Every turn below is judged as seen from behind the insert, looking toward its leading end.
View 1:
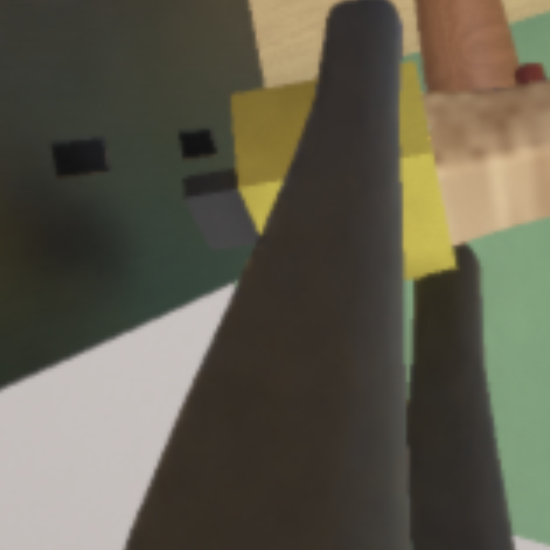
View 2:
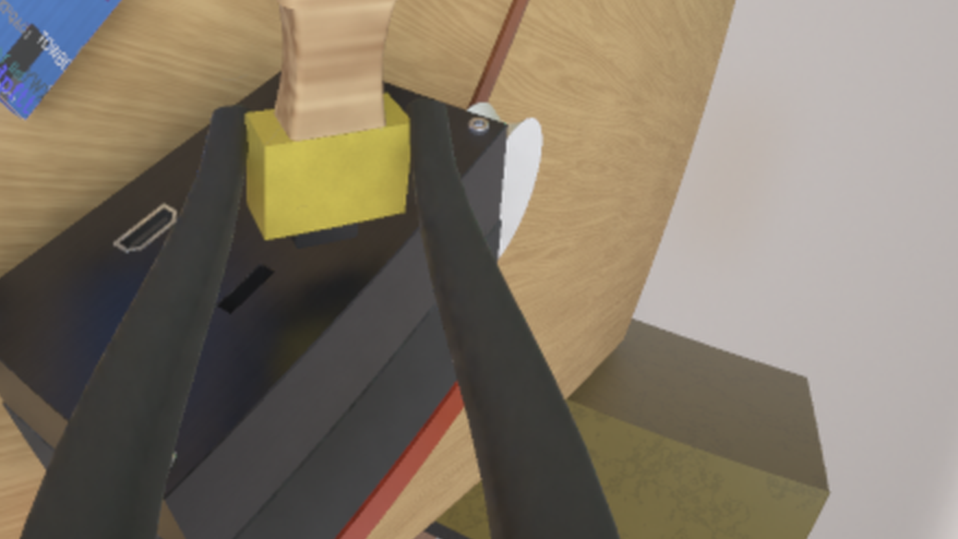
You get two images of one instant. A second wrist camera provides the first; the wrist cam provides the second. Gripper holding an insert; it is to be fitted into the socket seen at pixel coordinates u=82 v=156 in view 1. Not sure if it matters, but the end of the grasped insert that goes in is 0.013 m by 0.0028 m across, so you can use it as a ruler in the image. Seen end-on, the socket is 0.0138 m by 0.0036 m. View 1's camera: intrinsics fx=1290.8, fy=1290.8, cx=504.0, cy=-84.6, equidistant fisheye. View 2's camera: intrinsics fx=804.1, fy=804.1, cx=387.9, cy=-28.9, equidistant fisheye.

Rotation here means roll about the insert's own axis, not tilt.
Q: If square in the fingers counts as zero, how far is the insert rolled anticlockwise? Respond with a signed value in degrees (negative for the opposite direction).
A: +23

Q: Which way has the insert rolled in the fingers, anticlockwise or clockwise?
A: Anticlockwise
